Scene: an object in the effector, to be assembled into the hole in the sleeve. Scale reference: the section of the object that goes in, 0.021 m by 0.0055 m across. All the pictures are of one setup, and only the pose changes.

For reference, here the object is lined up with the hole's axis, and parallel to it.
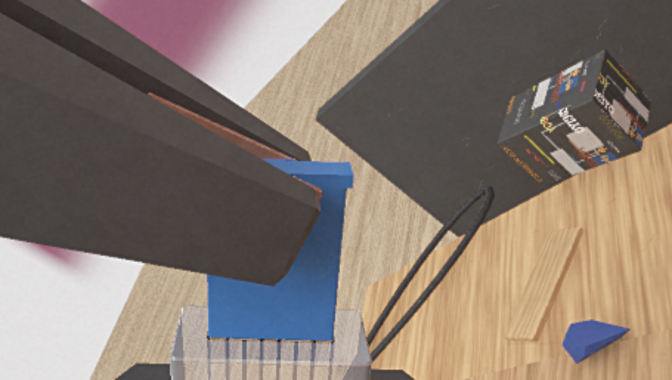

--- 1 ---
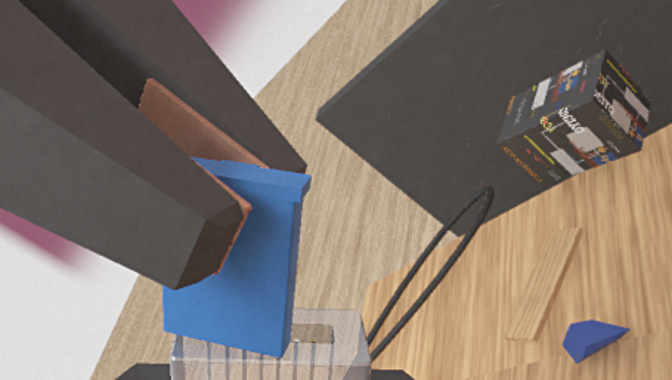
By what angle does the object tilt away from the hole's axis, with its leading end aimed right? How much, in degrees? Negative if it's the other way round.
-1.9

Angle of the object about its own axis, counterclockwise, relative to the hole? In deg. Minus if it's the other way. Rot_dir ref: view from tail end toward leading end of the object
-16.4

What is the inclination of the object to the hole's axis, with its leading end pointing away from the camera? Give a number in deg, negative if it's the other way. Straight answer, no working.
0.6

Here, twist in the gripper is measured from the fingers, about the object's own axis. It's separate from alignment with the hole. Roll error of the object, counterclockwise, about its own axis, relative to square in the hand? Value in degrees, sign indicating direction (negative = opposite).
14.0

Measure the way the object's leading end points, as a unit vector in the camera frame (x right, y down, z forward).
[-0.04, 0.86, 0.51]

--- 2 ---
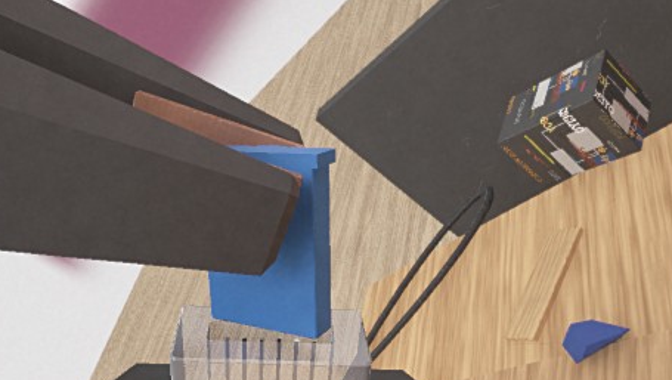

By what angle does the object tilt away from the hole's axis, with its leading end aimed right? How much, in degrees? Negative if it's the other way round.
4.2

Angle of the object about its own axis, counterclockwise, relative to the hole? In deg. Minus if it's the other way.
-31.2

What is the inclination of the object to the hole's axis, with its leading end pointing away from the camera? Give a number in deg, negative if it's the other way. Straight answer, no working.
-9.2

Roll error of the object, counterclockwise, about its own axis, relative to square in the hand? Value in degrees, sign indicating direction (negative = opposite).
-26.9

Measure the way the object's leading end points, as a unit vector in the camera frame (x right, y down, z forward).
[0.05, 0.93, 0.36]

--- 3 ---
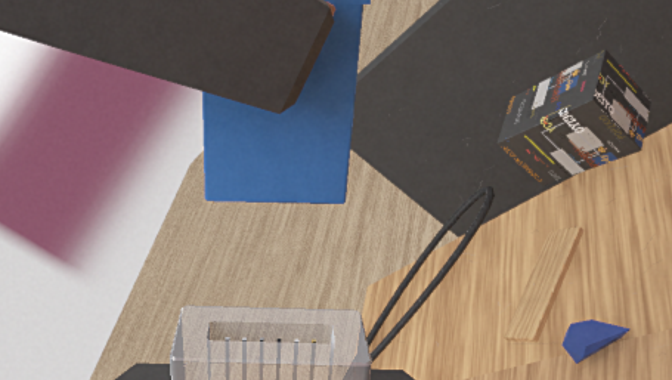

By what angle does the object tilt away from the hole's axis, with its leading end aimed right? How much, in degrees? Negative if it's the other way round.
0.0

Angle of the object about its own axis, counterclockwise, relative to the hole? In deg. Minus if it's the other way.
0.0

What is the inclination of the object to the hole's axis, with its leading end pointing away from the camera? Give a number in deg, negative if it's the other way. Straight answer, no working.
0.0

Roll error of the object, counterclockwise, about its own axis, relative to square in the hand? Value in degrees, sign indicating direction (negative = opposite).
0.0

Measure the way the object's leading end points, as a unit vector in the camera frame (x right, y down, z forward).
[-0.01, 0.86, 0.50]

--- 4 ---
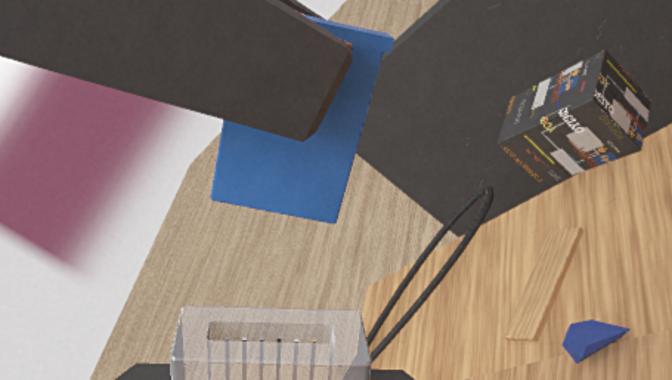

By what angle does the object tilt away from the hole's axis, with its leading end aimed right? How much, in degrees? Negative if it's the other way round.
-10.2

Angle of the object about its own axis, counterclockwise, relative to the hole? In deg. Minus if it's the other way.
0.0

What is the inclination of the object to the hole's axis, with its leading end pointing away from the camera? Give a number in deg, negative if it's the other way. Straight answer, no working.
-1.0

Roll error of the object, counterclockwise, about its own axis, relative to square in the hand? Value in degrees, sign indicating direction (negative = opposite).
-0.1

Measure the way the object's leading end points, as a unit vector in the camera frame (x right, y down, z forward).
[-0.19, 0.85, 0.49]

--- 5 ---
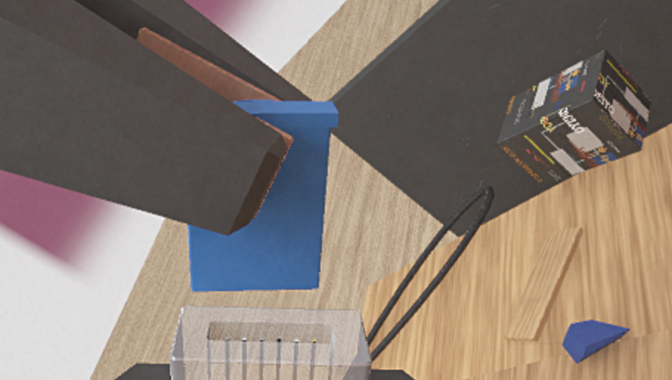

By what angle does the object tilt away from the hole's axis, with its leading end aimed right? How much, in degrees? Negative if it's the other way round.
0.1

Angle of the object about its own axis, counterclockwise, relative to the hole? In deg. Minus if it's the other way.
5.1

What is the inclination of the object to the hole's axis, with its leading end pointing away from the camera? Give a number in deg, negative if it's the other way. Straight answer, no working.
2.4

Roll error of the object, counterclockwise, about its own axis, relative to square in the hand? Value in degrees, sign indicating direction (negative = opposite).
19.1

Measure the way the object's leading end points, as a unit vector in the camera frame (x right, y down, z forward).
[-0.01, 0.84, 0.54]
